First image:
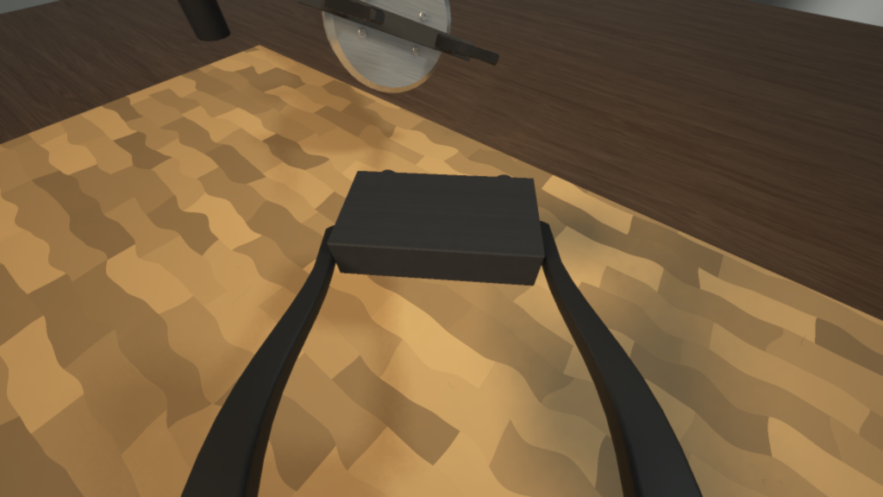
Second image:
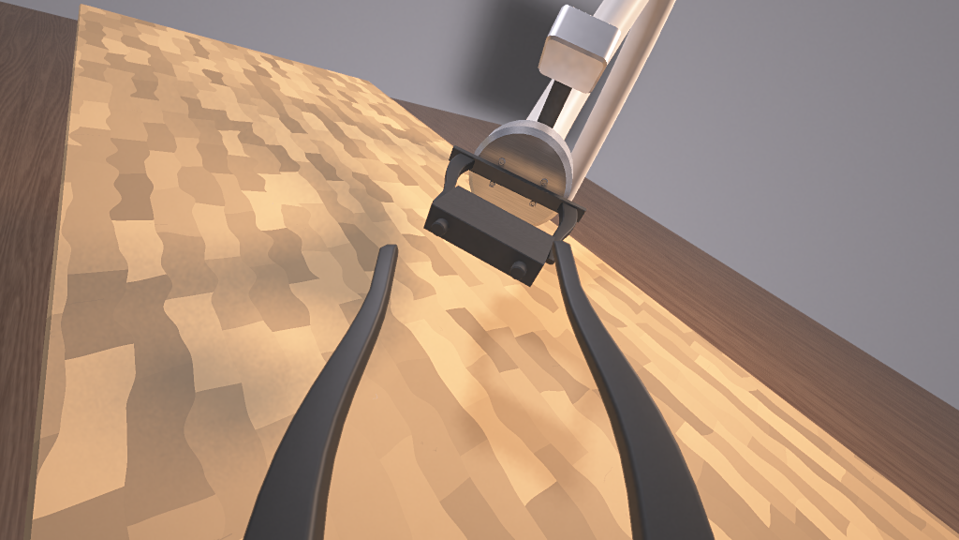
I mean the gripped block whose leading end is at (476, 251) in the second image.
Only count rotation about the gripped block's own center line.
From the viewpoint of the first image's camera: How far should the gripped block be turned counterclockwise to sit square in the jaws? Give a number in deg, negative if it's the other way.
0
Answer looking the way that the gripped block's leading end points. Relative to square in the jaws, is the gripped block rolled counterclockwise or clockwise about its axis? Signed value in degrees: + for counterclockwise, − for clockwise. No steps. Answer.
0
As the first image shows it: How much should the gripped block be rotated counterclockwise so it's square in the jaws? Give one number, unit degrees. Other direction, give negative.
0
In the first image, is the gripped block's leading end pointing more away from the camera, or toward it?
away
